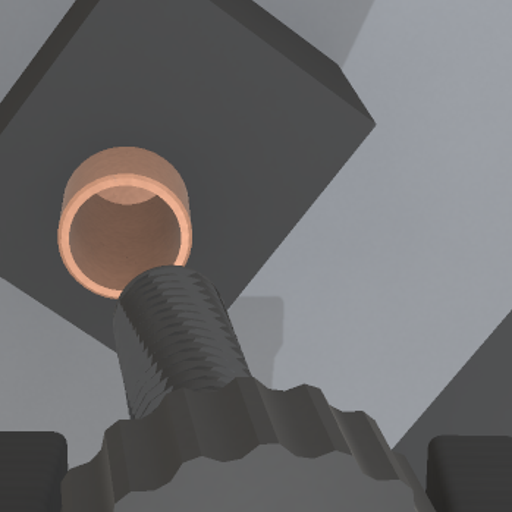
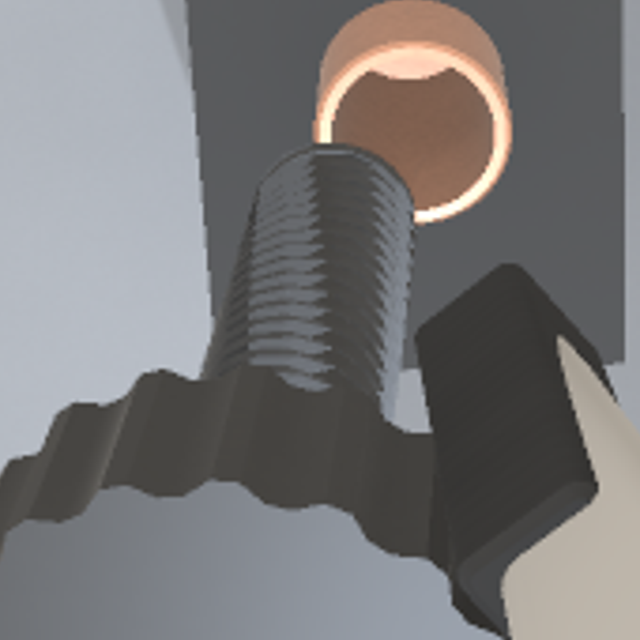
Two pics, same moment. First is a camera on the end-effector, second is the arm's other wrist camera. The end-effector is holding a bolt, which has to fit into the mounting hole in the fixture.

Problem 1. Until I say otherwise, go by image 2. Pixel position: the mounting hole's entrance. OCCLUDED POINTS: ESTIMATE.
[412, 135]
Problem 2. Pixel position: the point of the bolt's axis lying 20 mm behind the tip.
[304, 360]
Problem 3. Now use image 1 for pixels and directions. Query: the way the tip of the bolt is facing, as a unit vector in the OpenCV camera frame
[-0.16, -0.28, 0.95]
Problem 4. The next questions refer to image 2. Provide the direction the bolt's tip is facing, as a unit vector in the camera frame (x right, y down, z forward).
[0.14, -0.38, 0.91]
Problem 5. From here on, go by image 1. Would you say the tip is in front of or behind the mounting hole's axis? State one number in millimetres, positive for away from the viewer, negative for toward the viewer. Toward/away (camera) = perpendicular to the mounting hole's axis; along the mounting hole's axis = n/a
3.3
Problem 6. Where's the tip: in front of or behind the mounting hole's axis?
Behind
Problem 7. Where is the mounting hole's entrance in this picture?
[125, 238]
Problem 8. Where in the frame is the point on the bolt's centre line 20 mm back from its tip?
[193, 403]
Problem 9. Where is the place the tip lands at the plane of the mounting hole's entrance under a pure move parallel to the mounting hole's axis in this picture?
[165, 265]
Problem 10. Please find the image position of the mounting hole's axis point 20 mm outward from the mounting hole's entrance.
[123, 308]
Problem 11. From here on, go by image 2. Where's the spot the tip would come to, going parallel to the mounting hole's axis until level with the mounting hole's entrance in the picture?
[340, 140]
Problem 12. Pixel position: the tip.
[335, 213]
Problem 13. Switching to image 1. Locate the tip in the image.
[168, 315]
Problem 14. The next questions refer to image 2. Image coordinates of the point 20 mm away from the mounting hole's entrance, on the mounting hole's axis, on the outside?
[416, 242]
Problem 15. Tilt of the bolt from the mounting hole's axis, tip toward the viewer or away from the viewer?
Toward
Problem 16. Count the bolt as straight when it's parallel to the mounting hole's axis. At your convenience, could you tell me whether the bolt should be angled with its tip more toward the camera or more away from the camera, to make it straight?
Away
